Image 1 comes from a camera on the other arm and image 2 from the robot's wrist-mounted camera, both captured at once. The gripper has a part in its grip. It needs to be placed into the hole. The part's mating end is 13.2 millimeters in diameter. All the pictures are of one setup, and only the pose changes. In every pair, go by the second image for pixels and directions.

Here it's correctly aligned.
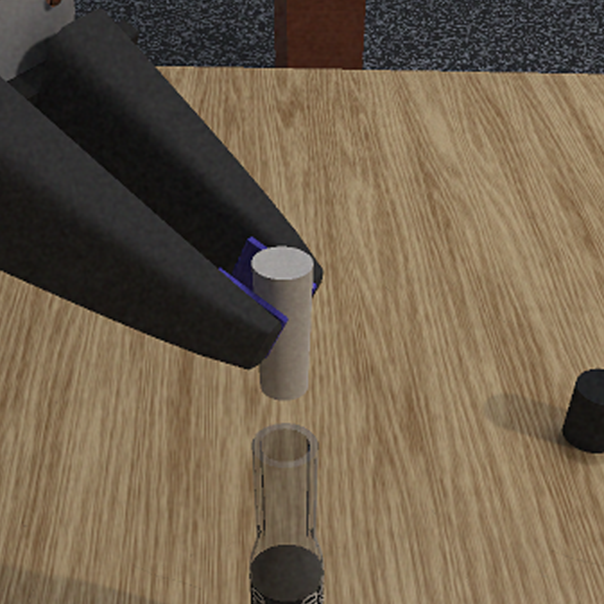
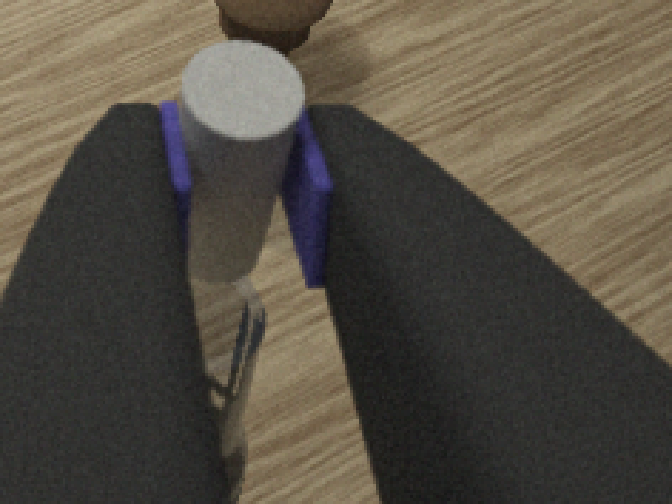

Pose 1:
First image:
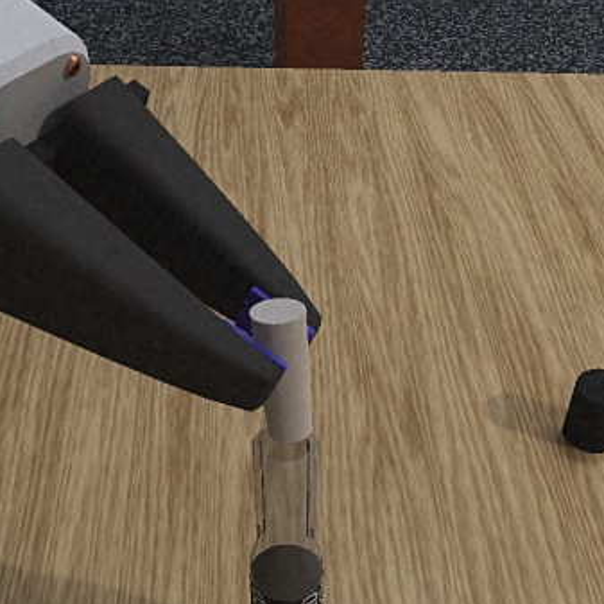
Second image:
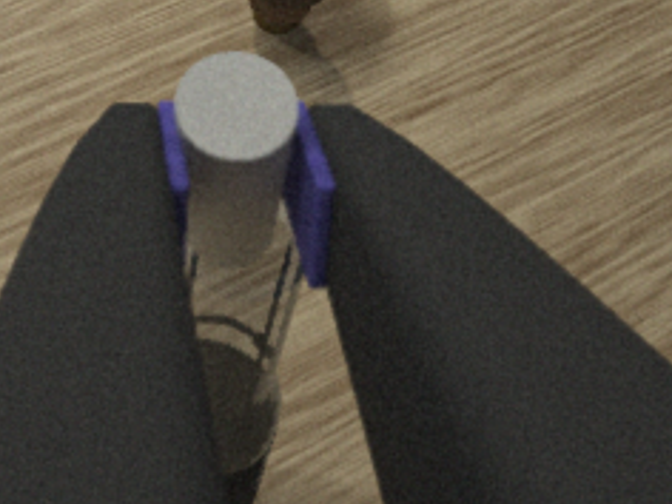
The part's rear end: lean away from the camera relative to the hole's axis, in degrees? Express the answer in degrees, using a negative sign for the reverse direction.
-9
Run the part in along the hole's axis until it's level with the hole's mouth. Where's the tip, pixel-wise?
[225, 239]
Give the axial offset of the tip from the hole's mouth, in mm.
4

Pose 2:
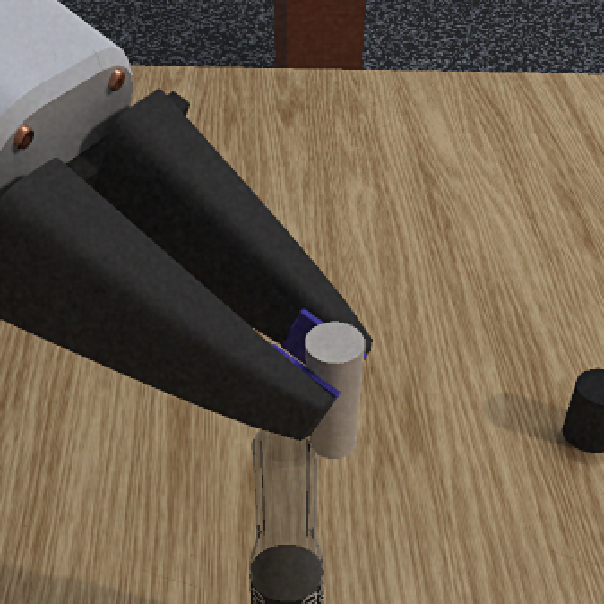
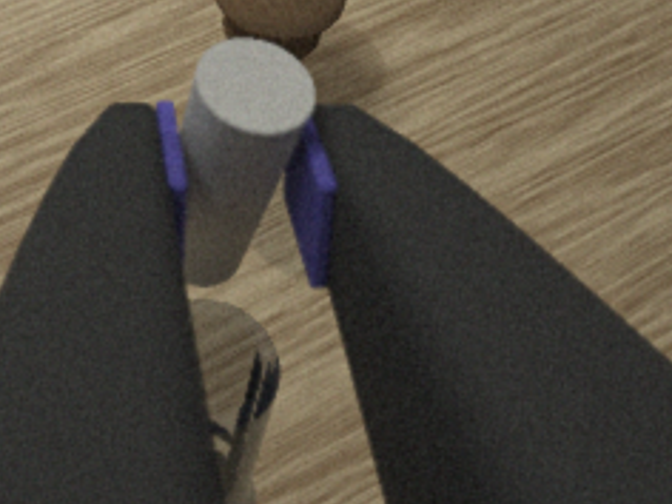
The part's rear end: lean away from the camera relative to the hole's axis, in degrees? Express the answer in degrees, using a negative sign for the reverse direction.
3
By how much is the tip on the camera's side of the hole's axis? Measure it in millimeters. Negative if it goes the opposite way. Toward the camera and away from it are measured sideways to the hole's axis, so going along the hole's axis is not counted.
-13
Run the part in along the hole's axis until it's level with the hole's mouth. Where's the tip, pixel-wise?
[194, 268]
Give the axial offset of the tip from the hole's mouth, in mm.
6

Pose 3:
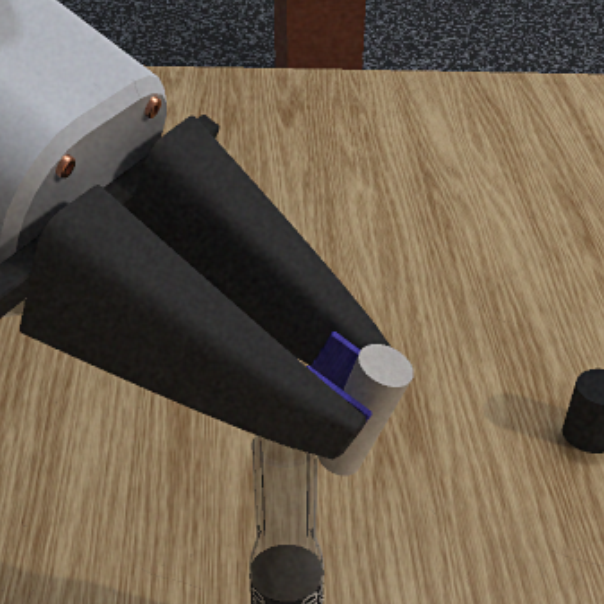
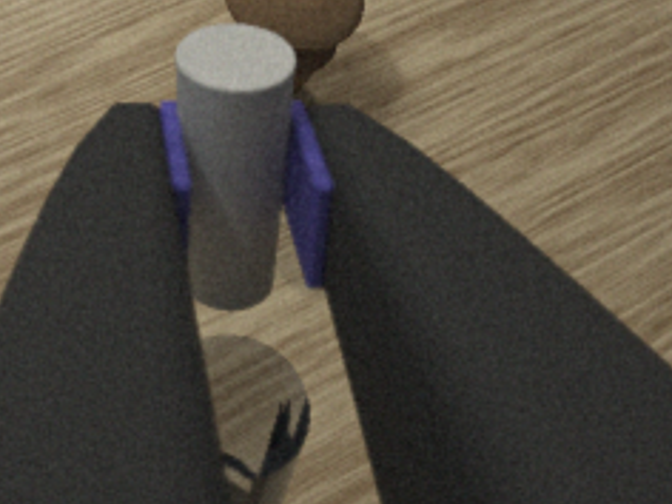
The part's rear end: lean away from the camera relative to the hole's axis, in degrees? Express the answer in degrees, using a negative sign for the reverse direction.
16
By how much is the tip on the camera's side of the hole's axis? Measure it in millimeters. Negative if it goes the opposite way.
-16
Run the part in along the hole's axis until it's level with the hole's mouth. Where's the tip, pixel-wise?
[225, 284]
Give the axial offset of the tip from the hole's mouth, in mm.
2
